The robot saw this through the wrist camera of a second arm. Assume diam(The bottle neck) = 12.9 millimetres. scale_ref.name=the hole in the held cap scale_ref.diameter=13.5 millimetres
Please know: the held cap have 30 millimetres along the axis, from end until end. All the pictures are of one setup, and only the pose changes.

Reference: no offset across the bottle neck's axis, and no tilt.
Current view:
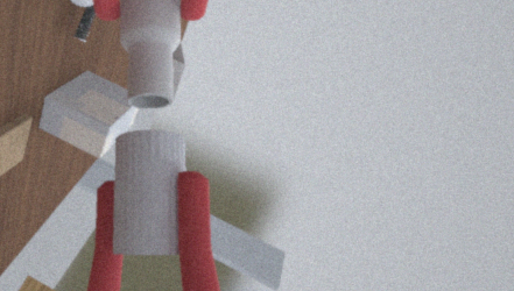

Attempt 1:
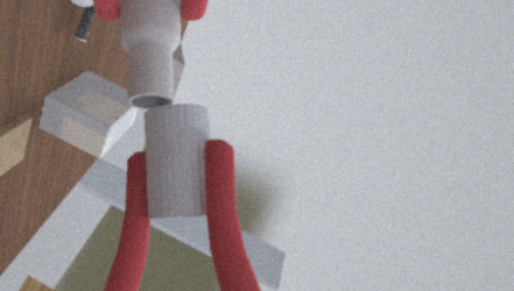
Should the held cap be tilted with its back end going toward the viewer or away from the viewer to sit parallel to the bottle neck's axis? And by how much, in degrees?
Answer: toward, 4°
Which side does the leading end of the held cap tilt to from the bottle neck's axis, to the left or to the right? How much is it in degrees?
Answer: left, 3°
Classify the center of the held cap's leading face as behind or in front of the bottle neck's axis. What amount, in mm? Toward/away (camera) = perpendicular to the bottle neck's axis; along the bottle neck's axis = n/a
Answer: behind, 6 mm
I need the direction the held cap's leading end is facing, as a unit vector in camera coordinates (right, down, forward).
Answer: [-0.05, -0.98, 0.21]

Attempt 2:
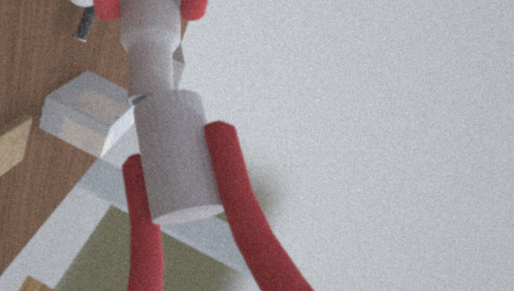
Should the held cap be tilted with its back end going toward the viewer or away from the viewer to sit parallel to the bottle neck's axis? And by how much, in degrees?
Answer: away, 6°
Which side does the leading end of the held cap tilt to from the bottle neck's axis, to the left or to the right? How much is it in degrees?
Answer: left, 10°
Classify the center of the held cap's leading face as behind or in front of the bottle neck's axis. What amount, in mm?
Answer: in front, 3 mm
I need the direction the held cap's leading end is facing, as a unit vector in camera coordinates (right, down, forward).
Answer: [-0.17, -0.91, 0.38]

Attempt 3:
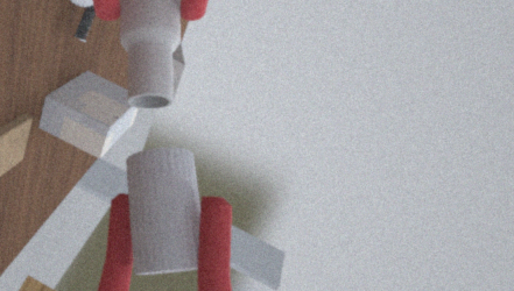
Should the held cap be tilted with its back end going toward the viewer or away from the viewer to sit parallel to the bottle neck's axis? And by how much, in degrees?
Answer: away, 4°
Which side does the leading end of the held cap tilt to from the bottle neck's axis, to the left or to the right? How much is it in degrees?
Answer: left, 5°
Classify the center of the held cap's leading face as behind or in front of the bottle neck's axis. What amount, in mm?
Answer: behind, 4 mm
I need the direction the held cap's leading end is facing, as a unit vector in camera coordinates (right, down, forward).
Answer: [-0.09, -0.93, 0.35]
